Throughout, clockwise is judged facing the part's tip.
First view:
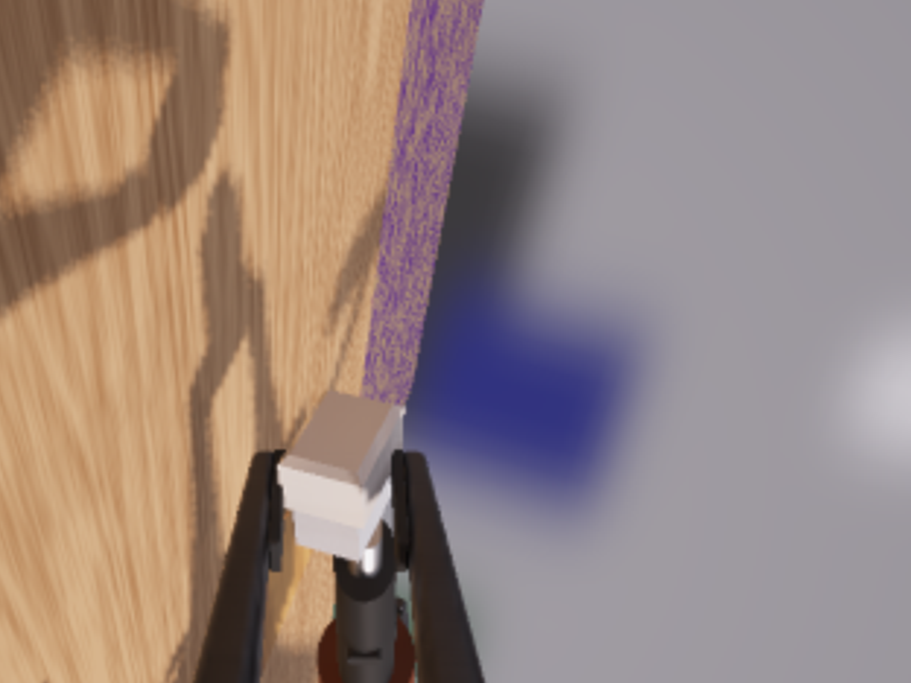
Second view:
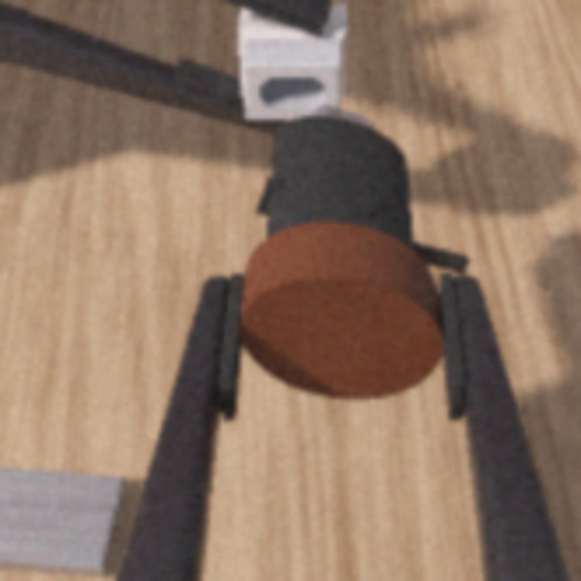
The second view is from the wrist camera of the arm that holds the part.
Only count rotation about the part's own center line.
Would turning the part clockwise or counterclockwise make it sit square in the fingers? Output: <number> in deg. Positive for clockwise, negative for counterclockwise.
19

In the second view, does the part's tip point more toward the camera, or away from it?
Away
